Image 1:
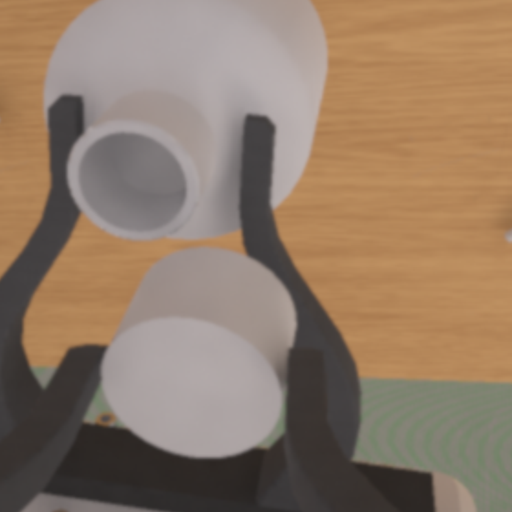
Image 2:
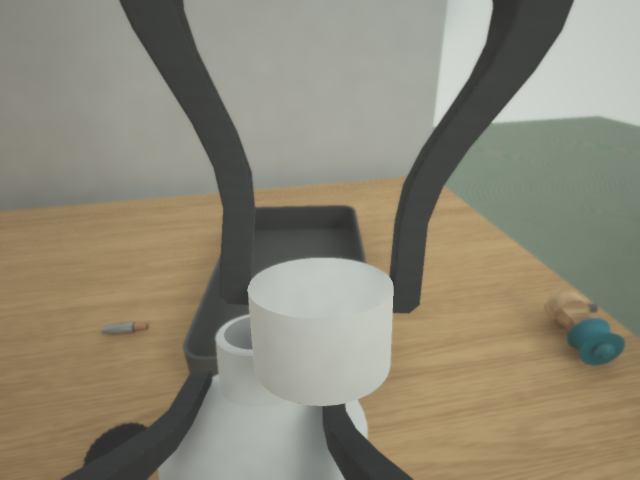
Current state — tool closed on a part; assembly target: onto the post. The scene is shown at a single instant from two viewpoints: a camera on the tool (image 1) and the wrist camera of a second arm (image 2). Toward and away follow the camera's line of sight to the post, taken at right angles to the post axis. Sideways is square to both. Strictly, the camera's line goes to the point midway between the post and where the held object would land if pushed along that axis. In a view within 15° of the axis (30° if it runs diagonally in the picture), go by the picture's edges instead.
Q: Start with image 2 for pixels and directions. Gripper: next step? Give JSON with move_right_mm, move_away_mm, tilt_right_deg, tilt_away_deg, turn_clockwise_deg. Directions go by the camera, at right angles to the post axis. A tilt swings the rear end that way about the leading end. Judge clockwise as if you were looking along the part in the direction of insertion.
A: {"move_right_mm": -13.6, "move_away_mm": 22.0, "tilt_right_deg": 1, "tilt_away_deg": 3, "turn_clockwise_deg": 0}
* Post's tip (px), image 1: [132, 183]
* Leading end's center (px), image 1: [215, 313]
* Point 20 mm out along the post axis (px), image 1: [87, 249]
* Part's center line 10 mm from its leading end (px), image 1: [201, 356]
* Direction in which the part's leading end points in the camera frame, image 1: [0.13, -0.40, 0.91]
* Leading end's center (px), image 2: [322, 359]
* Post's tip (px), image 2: [260, 330]
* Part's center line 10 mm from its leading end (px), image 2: [321, 315]
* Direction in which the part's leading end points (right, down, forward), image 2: [0.02, 0.95, 0.31]
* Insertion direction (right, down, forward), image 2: [0.01, 0.97, 0.25]
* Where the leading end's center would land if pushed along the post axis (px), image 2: [322, 378]
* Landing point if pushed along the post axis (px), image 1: [221, 297]
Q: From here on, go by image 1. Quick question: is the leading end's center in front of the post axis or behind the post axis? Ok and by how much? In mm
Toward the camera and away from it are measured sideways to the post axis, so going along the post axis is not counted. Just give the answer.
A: 13.5 mm behind
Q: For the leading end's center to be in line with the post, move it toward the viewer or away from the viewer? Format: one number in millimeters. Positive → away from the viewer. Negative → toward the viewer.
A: -13.5
